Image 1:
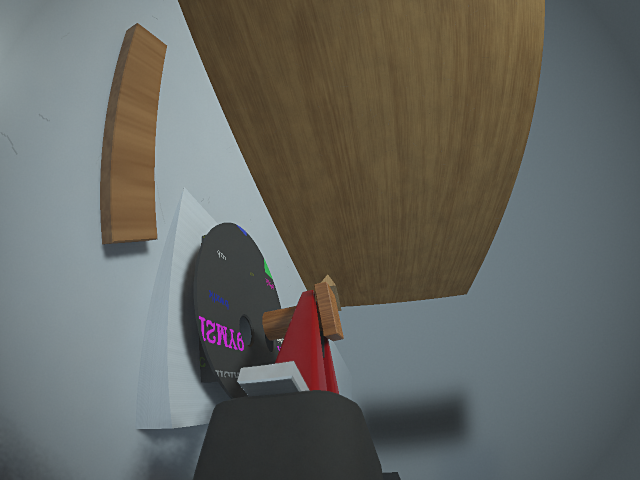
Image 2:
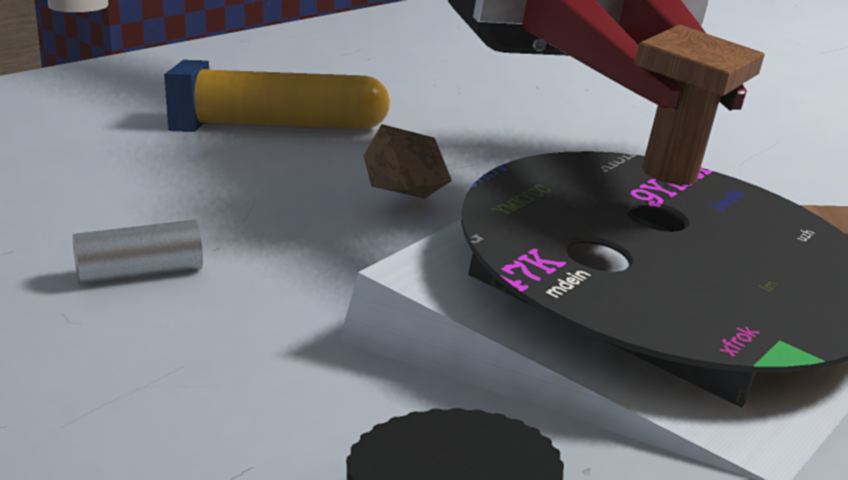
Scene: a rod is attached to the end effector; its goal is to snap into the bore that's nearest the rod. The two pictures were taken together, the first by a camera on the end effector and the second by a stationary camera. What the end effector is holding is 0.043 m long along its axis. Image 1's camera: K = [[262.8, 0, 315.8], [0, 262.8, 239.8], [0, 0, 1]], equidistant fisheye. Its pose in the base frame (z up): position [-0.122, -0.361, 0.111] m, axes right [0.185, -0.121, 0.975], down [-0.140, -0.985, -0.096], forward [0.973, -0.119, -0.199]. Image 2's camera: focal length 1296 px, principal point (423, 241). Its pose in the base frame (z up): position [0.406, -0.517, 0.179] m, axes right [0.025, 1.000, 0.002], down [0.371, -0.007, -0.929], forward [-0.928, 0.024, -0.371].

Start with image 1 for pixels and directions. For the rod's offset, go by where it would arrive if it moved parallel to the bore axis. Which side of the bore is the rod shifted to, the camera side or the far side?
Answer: The camera side, 1.2 mm.
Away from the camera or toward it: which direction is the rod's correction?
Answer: Away from the camera.
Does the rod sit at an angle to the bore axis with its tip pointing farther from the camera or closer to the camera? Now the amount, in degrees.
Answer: 0°
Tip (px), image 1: (268, 326)
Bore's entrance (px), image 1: (247, 330)
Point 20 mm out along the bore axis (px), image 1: (276, 325)
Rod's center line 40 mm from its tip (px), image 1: (331, 313)
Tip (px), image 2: (669, 172)
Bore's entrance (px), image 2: (656, 215)
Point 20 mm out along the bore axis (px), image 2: (671, 160)
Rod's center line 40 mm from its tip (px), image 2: (701, 55)
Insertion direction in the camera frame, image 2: [-0.15, 0.87, 0.46]
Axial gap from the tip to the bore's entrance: 15.3 mm
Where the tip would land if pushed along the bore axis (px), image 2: (658, 214)
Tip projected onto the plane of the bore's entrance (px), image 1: (246, 330)
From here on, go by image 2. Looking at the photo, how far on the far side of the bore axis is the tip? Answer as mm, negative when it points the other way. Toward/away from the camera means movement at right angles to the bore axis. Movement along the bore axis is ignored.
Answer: +1.2
